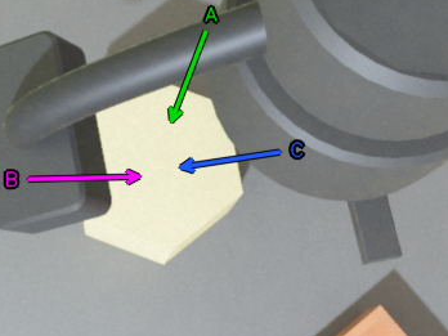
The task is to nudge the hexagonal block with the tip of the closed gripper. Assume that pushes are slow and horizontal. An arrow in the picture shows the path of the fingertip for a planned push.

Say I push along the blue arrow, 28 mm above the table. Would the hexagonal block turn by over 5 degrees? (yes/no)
no
